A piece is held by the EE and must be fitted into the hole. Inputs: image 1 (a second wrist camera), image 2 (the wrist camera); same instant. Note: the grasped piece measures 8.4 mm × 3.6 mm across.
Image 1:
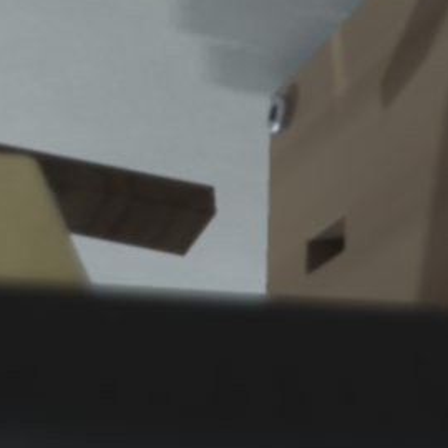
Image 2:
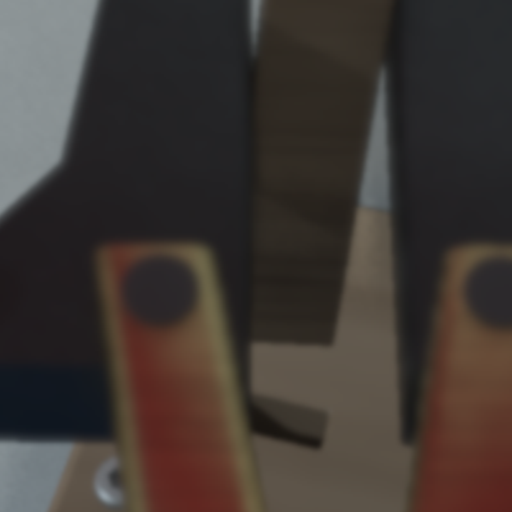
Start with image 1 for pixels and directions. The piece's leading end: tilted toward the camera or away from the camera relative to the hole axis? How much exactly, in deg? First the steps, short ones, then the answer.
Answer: If it were straight, the piece would be seen about 73° from end-on
It's seen about 70° from end-on
Its tail end leans 73 - 70 = 3° toward the camera, so its leading end points away from the camera
Answer: 3° away

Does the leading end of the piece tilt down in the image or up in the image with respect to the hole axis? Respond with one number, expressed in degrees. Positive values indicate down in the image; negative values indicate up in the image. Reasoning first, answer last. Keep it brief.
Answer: Leading end at (198, 222)
10 mm back along its center line: (105, 203)
If it were straight, that would be at (103, 205)
The difference has a component of 2.3 px up in the image
At about 9.62 px/mm, that's 2.3 / 9.62 = 0.2 mm
Its tail end leans asin(0.2 / 10) = 1° that way, so its leading end points down in the image
Answer: +1

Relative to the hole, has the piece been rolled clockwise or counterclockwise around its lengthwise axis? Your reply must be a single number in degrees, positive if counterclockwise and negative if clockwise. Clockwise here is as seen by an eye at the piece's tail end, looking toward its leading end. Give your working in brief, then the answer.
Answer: Across its leading end, its midline runs from (197, 208) to (199, 236)
Matched to the hole, that would run from (199, 206) to (197, 238)
So it's rolled about 15° counterclockwise
Answer: +15
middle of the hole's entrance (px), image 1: (324, 244)
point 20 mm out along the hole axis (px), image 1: (134, 211)
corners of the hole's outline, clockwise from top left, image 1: (306, 240), (344, 213), (344, 249), (306, 274)
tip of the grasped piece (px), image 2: (280, 325)
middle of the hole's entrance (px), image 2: (277, 418)
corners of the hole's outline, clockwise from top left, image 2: (233, 387), (332, 411), (321, 449), (221, 424)
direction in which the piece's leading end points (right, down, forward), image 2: [-0.04, 0.68, 0.73]
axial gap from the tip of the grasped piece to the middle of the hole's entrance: 13.2 mm
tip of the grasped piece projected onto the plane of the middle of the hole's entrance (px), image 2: (276, 417)
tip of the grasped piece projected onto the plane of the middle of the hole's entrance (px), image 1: (324, 244)
